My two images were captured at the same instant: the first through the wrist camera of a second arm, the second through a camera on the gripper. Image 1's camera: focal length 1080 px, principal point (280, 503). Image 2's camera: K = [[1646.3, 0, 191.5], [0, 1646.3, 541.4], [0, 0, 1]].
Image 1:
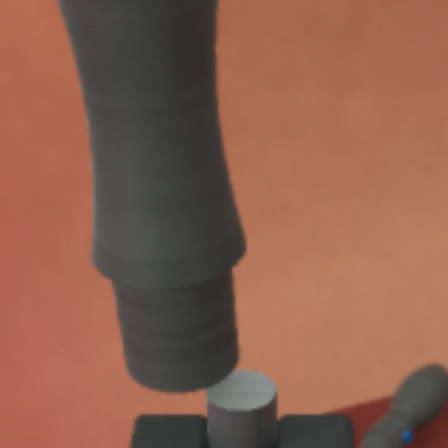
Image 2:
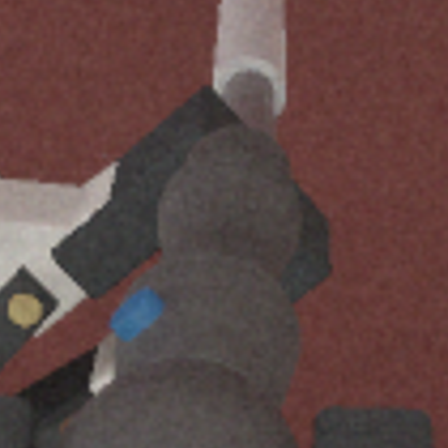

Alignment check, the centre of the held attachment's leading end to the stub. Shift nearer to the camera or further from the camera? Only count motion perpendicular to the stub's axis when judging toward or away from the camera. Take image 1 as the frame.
nearer
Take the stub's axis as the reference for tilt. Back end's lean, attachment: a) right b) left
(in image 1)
b
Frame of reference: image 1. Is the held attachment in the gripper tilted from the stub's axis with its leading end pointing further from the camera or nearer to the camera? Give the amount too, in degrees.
further, 1.5°
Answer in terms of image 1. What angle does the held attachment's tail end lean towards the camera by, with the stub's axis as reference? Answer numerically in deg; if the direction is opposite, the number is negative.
1.5
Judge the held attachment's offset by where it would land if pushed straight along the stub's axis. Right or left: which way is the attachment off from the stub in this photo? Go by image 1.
It's off to the left.
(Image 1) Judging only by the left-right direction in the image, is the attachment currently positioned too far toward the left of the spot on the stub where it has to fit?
Yes
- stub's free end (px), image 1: (241, 389)
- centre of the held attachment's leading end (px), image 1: (182, 360)
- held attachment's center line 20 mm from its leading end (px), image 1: (163, 201)
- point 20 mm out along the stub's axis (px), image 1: (236, 226)
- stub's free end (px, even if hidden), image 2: (242, 243)
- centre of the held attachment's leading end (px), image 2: (237, 177)
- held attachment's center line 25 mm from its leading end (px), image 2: (222, 257)
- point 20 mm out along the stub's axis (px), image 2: (239, 311)
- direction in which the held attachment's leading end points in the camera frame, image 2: [0.09, -0.53, 0.84]
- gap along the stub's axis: 0.5 mm
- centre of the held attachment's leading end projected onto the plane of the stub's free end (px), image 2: (237, 176)
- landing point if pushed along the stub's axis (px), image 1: (183, 364)
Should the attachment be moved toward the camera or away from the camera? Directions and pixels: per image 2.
away from the camera
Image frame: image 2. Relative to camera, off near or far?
Near
